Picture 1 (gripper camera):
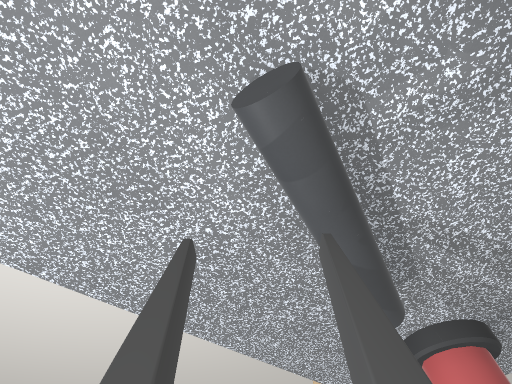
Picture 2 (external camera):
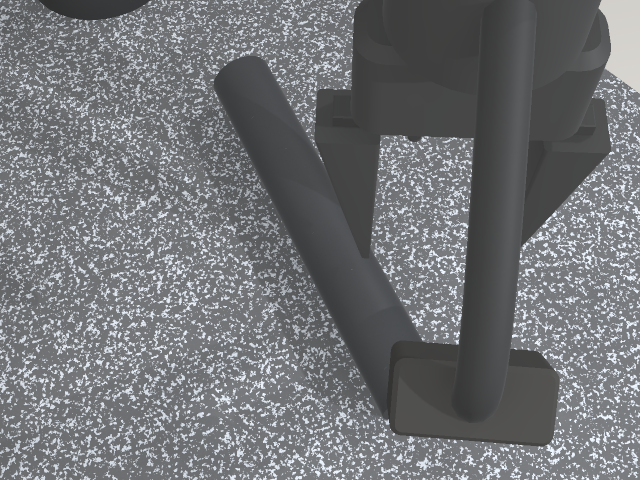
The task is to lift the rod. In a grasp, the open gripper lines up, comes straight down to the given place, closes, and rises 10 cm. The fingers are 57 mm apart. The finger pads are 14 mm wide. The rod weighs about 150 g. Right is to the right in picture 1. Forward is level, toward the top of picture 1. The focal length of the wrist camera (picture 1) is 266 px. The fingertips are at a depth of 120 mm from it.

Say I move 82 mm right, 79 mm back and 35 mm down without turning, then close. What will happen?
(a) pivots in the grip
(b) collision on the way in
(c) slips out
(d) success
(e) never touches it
a

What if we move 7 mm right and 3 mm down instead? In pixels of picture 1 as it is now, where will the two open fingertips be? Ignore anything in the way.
(210, 242) and (333, 237)

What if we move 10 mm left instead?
(171, 247) and (297, 243)
